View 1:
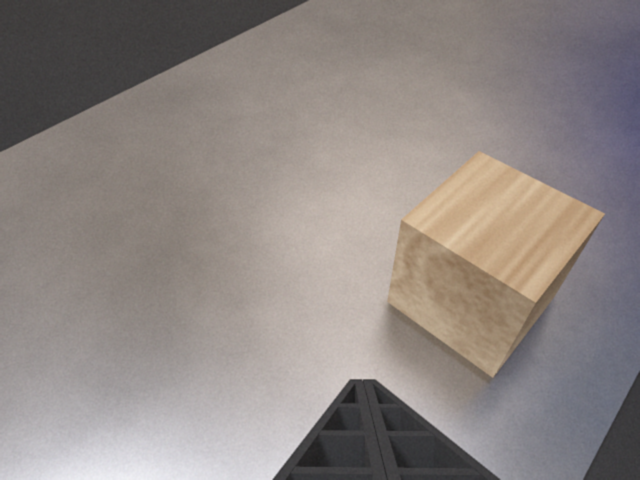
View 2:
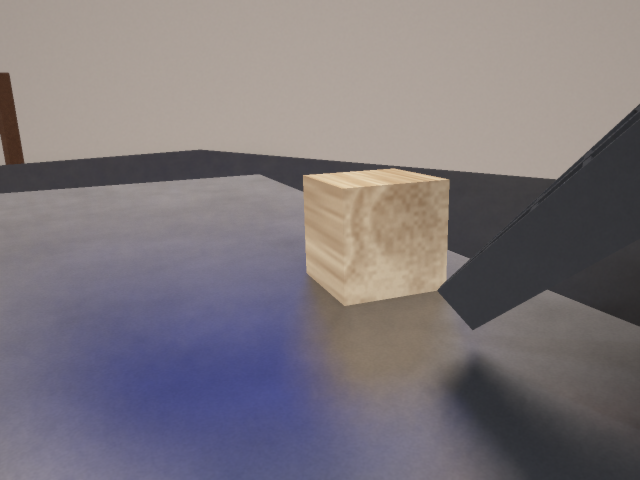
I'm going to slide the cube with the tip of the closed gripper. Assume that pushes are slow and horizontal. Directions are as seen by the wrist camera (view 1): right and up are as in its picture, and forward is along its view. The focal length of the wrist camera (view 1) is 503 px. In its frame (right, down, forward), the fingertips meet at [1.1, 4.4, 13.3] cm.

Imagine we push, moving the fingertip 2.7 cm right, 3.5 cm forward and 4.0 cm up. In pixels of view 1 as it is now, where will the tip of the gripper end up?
[436, 250]

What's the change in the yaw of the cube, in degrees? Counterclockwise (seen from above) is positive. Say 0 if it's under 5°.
-25

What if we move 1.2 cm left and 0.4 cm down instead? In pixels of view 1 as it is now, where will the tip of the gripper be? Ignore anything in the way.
[315, 421]

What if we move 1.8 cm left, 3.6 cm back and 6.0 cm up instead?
[286, 155]
